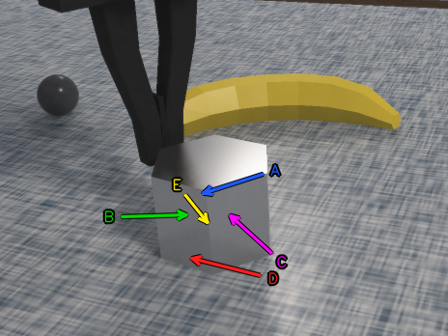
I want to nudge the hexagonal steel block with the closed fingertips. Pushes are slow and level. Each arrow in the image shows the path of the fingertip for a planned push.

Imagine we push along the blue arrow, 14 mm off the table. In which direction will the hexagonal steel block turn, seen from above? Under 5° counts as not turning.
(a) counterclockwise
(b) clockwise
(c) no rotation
a
